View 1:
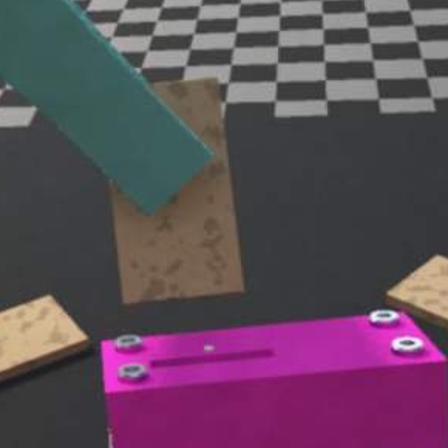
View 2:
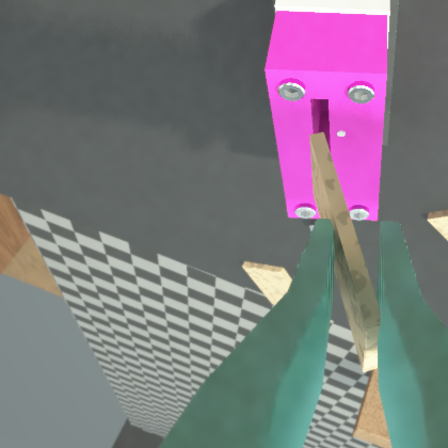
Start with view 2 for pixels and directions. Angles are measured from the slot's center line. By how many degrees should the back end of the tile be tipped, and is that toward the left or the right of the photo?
18°, toward the left.

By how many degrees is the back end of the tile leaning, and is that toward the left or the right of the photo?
18°, toward the right.

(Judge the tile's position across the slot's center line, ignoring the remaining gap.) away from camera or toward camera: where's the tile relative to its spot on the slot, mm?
toward camera, 4 mm

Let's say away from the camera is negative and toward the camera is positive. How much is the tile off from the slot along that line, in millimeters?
+4 mm
